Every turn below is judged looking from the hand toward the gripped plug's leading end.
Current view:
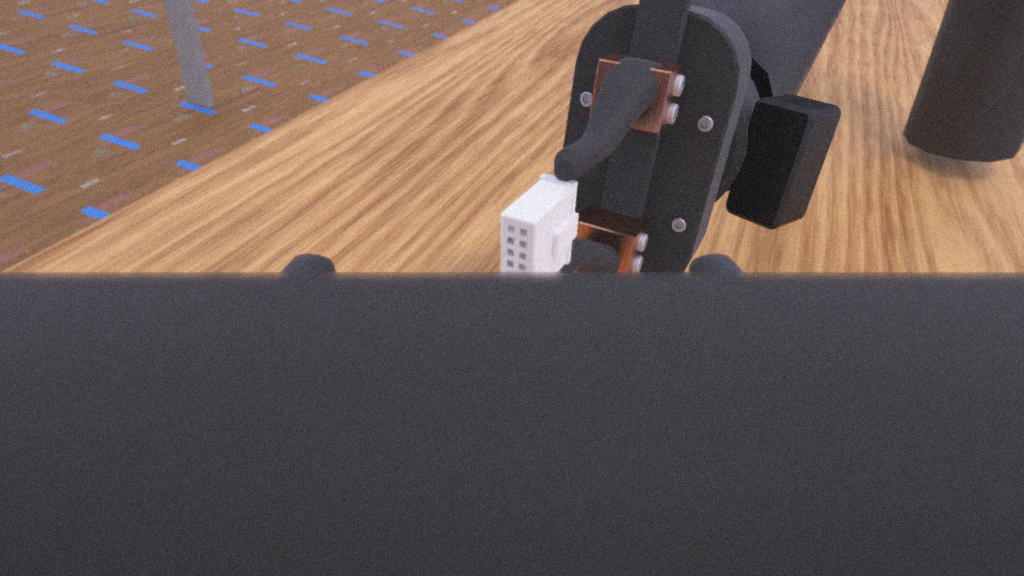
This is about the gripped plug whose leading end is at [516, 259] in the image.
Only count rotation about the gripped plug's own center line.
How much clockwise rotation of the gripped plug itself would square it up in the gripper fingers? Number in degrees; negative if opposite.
-1
